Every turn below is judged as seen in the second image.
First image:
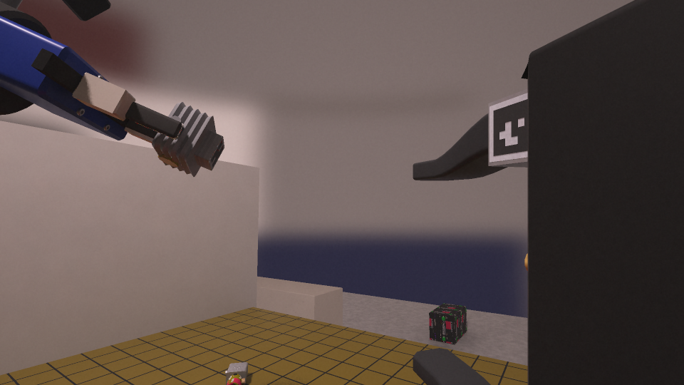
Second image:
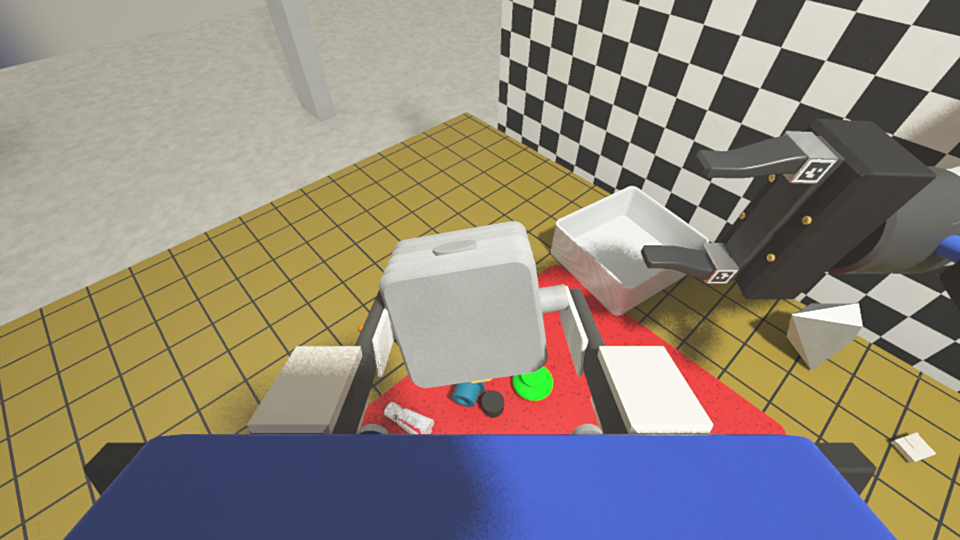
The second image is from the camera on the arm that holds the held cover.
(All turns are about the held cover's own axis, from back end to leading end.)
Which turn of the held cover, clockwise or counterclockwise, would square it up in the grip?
clockwise
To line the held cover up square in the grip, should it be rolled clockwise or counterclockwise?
clockwise
